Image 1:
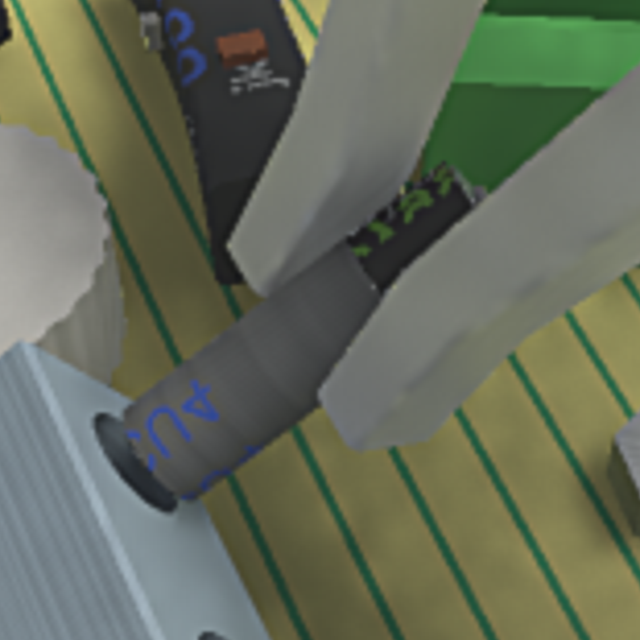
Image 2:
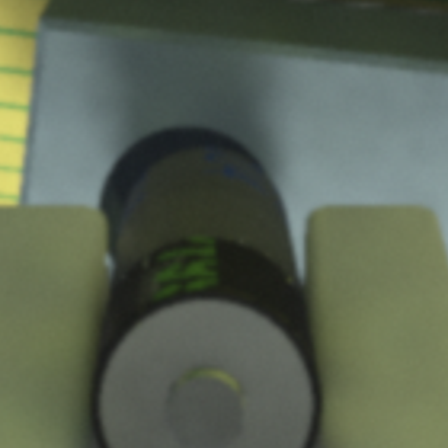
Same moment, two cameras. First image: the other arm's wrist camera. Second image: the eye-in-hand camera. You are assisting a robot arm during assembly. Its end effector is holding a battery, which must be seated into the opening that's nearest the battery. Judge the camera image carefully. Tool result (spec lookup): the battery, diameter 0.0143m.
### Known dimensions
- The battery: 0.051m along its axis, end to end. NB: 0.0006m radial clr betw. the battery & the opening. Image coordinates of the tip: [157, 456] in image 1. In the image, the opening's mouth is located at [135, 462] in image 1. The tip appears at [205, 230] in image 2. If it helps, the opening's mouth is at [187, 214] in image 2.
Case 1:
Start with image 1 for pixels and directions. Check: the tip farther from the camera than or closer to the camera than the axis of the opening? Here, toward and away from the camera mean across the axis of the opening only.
Closer
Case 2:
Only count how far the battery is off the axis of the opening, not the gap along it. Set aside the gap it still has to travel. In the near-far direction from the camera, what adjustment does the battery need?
Move it farther from the camera.
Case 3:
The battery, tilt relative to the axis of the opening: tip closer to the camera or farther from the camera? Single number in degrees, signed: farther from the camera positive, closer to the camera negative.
-1
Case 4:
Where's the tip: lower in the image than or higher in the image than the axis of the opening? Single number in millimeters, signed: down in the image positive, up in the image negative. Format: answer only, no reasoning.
1.1
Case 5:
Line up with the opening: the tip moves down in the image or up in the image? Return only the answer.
Up
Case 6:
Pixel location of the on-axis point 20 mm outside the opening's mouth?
[258, 365]
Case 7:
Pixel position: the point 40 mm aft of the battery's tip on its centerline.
[416, 258]
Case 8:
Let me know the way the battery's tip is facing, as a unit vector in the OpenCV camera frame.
[-0.78, 0.59, 0.22]
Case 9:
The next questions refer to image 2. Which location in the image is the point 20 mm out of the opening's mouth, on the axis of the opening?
[185, 272]
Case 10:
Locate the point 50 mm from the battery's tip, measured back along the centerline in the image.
[206, 405]
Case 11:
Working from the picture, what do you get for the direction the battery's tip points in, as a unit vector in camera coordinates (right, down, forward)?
[0.00, -0.03, 1.00]
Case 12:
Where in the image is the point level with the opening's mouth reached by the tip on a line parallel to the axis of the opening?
[205, 221]
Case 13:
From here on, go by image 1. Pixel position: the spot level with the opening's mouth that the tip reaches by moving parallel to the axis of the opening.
[138, 471]
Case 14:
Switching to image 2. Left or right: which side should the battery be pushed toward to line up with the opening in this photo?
left
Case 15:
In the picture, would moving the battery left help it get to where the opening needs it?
Yes
